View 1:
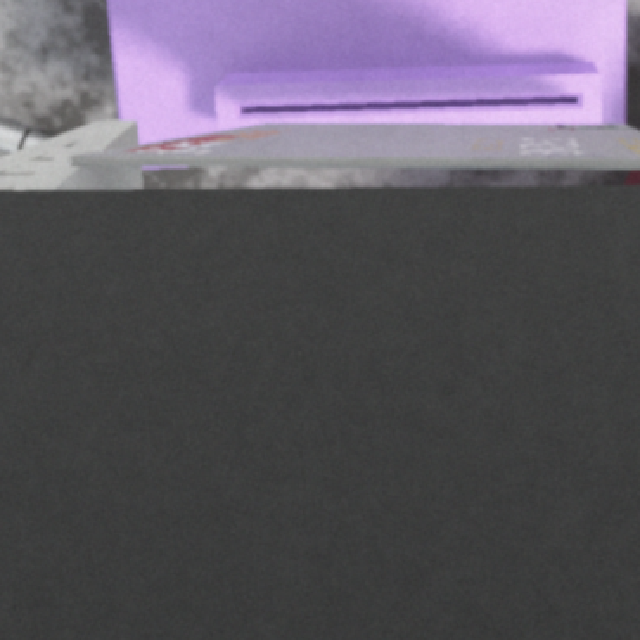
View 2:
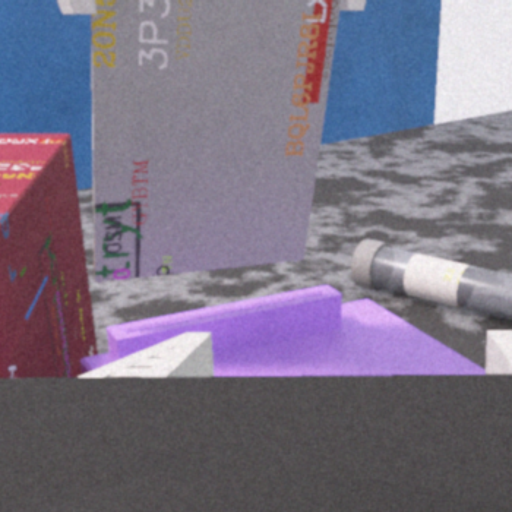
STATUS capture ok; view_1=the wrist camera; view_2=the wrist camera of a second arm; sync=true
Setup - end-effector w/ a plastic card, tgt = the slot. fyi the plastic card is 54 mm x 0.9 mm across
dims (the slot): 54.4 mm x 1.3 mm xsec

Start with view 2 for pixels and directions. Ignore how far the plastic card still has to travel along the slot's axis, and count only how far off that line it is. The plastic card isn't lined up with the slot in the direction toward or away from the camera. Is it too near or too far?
Too near

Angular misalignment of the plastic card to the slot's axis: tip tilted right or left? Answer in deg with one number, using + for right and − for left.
-6.6

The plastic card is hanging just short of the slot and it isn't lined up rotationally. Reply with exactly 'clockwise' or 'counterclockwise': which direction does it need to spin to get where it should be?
counterclockwise

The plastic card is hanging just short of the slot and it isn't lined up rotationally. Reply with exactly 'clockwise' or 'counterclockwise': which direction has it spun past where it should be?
clockwise

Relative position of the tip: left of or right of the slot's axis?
Left

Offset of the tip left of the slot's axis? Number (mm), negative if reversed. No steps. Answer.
5.8

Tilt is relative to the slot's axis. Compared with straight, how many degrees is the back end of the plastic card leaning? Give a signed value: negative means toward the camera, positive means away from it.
-9.5°

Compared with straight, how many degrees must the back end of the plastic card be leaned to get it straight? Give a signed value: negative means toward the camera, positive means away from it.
+9.5°
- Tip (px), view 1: (444, 126)
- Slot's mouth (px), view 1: (408, 105)
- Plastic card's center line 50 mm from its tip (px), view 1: (416, 142)
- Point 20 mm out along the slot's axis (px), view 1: (403, 135)
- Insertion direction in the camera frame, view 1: [0.00, -0.25, 0.97]
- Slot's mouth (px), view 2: (231, 310)
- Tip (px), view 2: (205, 270)
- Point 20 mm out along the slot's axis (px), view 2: (227, 235)
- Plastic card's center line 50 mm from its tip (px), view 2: (220, 67)
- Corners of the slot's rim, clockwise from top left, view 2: (130, 328), (318, 291), (321, 293), (131, 330)
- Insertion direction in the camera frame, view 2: [-0.04, 0.90, 0.43]
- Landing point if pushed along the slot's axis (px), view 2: (208, 313)
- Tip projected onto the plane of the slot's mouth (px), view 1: (445, 109)

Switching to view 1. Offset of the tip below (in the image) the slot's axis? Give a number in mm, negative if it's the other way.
0.6

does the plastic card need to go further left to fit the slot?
yes

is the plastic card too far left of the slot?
no
